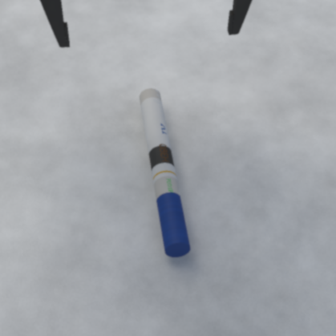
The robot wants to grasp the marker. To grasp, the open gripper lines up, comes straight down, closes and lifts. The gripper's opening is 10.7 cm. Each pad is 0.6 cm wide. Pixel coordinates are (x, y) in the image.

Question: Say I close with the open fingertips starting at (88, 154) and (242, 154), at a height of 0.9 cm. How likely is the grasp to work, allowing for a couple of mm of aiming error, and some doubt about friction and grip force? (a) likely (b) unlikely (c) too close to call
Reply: c
